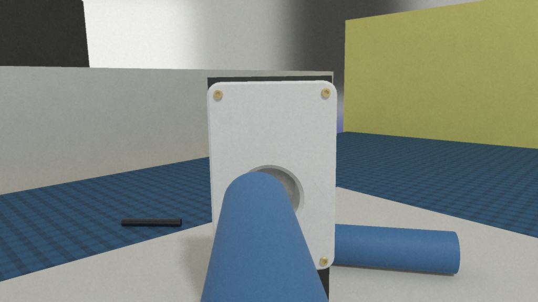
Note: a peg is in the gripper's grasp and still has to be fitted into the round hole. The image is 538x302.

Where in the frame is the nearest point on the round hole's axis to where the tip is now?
[270, 209]
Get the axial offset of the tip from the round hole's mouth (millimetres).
15.4 mm
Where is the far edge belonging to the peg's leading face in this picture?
[257, 235]
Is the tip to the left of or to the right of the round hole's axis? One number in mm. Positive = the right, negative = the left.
-6.2
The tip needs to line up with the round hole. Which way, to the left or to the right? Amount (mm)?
Right, 6.2 mm
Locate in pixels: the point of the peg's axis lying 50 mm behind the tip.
[259, 251]
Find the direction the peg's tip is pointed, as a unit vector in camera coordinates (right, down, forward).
[-0.06, -0.16, 0.99]
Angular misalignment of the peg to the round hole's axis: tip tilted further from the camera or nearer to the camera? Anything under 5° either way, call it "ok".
ok
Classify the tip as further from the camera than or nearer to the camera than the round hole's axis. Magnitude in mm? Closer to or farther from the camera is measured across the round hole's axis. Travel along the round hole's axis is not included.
Nearer, 3.2 mm
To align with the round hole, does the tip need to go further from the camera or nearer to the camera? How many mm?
Further, 3.2 mm
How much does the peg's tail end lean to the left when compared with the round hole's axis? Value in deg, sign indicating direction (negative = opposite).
-1
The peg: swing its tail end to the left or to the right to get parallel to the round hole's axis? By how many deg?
Left, 1°
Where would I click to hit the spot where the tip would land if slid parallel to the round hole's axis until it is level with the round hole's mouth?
[256, 193]
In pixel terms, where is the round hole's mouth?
[269, 199]
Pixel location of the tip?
[256, 203]
